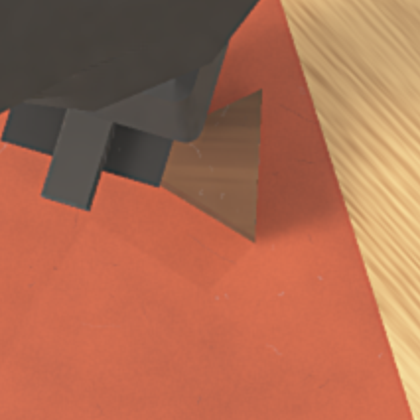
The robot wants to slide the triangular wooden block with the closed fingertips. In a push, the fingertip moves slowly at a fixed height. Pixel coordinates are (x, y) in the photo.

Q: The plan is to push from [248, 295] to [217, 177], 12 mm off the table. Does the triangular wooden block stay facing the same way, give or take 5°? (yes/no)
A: no
